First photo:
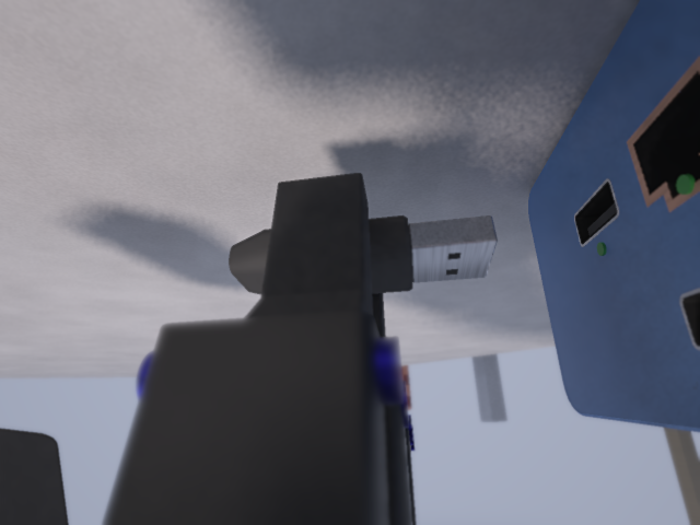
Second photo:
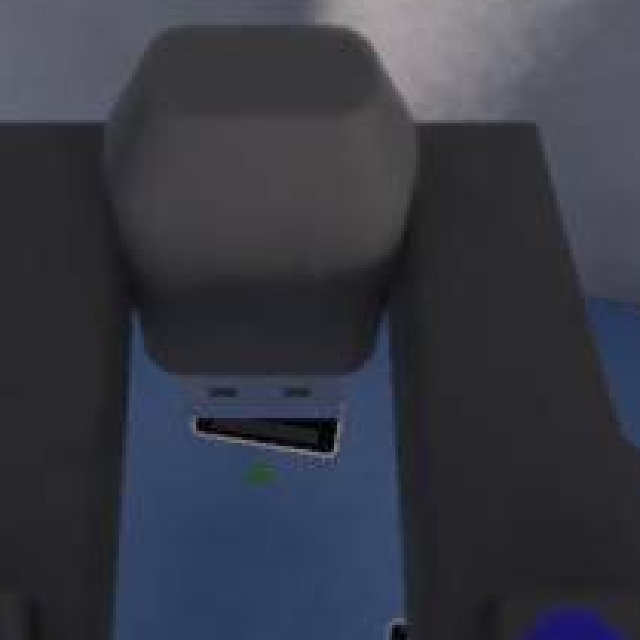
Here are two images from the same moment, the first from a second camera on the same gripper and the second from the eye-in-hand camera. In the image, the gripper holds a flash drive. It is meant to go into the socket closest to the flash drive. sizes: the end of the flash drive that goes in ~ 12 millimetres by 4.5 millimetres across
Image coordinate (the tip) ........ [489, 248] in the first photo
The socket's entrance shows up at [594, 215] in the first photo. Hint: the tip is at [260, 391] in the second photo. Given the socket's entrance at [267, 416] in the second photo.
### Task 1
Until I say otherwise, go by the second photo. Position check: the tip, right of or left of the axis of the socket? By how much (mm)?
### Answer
Left, 1 mm
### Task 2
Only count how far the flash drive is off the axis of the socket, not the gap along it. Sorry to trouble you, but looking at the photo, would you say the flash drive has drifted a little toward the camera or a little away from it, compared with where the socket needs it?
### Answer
toward
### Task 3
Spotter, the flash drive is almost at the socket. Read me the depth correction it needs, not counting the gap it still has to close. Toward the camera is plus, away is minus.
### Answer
-4 mm
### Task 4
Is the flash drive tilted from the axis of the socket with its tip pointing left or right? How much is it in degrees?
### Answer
0°
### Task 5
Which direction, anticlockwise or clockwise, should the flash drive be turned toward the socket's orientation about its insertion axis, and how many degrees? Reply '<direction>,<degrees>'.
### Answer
clockwise,10
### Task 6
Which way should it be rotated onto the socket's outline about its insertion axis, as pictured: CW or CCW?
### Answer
CW
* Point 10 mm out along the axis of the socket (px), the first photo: [524, 222]
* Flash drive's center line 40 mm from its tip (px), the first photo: [243, 269]
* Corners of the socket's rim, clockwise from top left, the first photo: [608, 179], [618, 213], [581, 245], [574, 217]
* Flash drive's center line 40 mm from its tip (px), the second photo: [260, 73]
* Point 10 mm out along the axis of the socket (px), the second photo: [268, 374]
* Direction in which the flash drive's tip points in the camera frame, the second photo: [0.00, 0.49, 0.87]
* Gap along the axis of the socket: 16 mm
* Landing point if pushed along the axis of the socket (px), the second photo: [260, 456]
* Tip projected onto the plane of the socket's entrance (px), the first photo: [600, 238]
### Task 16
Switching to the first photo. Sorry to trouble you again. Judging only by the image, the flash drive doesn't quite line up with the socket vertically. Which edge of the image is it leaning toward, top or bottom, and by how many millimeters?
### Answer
Bottom, 4 mm
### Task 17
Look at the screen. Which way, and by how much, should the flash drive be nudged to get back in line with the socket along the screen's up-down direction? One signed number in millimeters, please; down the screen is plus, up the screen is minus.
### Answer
-4 mm
